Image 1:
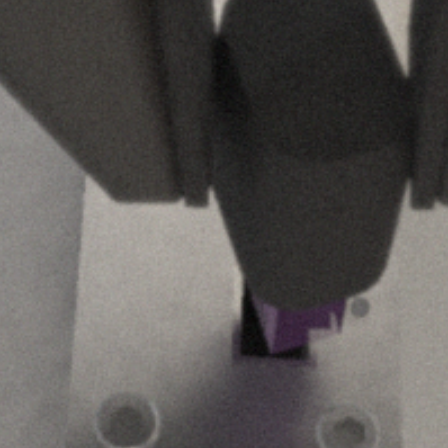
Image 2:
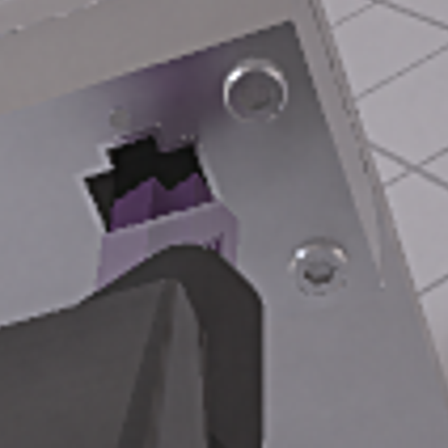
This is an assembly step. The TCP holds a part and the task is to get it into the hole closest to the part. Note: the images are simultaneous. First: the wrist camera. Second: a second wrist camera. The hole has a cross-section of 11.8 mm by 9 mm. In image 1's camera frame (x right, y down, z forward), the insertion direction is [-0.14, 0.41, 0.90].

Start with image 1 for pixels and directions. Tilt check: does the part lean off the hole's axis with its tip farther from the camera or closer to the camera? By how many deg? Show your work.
Tip at (286, 290)
30 mm back along its center line: (309, 121)
If it were straight, that would be at (332, 132)
The difference has a component of 4.7 px farther from the camera
At about 11.36 px/mm, that's 4.7 / 11.36 = 0.4 mm
Its tail end leans asin(0.4 / 30) = 1° that way, so its tip points closer to the camera
Answer: Closer, 1°
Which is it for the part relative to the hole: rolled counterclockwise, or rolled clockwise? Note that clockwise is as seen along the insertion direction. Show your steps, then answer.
Across its tip, its midline runs from (241, 302) to (331, 278)
Matched to the hole, that would run from (239, 288) to (333, 291)
So it's rolled about 19° counterclockwise
Answer: Counterclockwise
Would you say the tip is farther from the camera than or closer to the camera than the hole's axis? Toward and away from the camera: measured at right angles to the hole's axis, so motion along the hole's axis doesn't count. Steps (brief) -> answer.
Image 1: tip at (286, 290), hole at (275, 302)
Image 2: tip at (170, 226), hole at (148, 189)
Let g be the gap along the axis, d the offset away from image 1's camera, and s the offset to the right in image 1
s ≈ 0.7 mm
In image 1 it looks 1.4 mm out along the axis: 0.41 g + 0.91 d = 1.4
In image 2 it looks 2.4 mm across the axis (right is positive): -0.98 d - 0.21 s = 2.4
Solving: g = 9.2 mm, d = -2.6 mm
Answer: Closer
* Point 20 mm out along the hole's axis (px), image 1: (300, 213)
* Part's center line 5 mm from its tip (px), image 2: (167, 256)
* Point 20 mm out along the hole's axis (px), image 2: (137, 294)
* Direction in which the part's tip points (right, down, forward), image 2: [0.06, -0.65, 0.76]
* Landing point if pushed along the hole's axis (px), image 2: (173, 180)
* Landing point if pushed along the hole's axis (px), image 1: (275, 328)
